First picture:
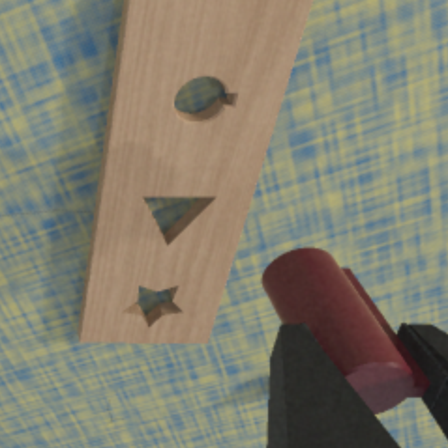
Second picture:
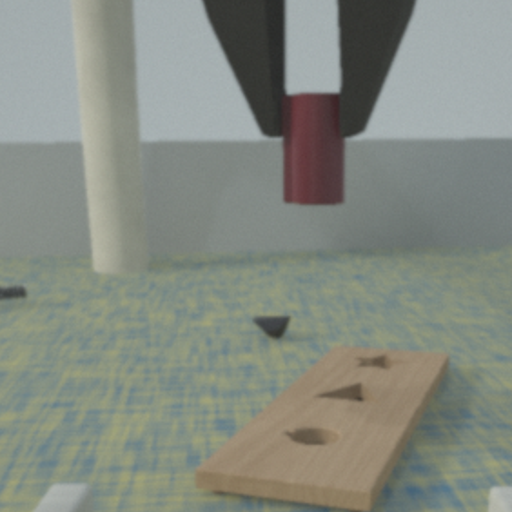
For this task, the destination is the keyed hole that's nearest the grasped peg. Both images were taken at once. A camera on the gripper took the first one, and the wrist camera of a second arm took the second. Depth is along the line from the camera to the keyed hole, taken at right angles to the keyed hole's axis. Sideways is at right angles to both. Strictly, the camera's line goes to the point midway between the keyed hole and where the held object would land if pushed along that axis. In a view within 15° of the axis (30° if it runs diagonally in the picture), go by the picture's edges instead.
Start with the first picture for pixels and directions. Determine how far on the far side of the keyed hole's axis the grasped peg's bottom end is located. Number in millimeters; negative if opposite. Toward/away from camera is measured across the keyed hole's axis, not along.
2.9

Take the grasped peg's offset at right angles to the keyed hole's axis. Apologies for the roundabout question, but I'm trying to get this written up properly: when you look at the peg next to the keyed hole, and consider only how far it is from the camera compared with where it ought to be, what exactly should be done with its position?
Move it closer to the camera

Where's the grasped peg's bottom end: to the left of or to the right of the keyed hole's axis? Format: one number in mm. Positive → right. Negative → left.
-2.4

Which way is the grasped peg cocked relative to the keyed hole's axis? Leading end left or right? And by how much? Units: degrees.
0°
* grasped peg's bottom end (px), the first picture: (297, 272)
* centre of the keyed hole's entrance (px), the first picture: (201, 100)
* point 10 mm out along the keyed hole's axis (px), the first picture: (210, 115)
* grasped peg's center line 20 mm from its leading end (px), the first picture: (339, 341)
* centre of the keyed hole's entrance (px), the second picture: (315, 435)
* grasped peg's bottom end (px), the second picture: (318, 203)
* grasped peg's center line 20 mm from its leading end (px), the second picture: (318, 136)
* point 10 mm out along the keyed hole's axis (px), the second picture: (315, 407)
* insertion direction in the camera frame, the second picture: [0.01, 0.95, 0.31]
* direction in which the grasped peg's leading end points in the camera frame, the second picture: [0.00, 0.95, 0.31]
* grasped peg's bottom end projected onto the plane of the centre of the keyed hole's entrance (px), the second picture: (319, 431)
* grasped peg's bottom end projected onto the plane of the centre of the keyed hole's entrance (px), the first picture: (198, 110)
